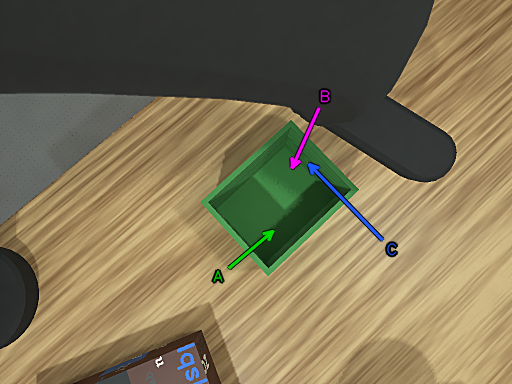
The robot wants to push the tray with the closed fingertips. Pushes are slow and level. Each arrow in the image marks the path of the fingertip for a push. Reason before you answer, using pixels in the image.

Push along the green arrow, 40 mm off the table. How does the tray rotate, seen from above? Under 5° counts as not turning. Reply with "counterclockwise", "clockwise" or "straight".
Center of mass: [277, 200]
Path: [229, 267] to [272, 231]
Looking along the push, its line passes 17 mm right of the center of mass.
Pushing on the right turns it counterclockwise.
Answer: counterclockwise
